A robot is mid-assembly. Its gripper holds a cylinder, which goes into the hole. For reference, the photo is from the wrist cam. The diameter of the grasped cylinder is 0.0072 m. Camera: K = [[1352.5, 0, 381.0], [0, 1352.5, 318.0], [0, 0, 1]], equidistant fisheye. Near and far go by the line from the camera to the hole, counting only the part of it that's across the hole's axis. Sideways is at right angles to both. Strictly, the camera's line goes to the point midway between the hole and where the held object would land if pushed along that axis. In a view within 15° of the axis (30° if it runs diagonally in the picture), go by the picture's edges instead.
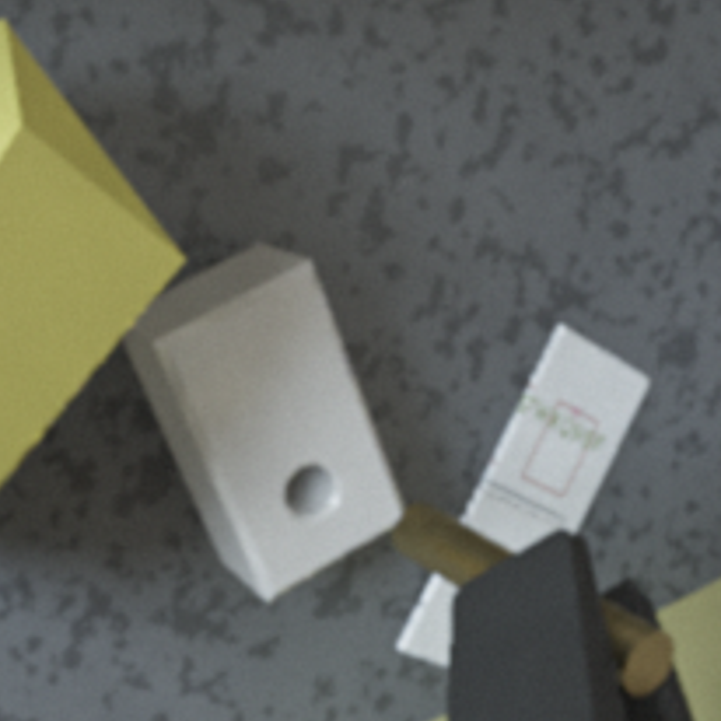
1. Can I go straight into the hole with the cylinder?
Not yet. Tilt the cylinder's rear end 6 degrees toward the viewer, pivoting on its leading end. Shift the cylinder 3.3 mm toward the bottom of the picture. Then slide it straight in.
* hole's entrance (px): (312, 492)
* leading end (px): (416, 529)
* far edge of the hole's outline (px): (331, 504)
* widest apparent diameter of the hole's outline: 55 px
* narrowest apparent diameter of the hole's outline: 47 px
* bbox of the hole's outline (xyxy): [287, 465, 336, 518]
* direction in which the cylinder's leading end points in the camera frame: [-0.56, -0.22, 0.80]
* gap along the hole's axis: 24.6 mm
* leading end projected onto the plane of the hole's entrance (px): (326, 473)
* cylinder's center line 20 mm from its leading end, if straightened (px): (507, 585)
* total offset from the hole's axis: 3.3 mm
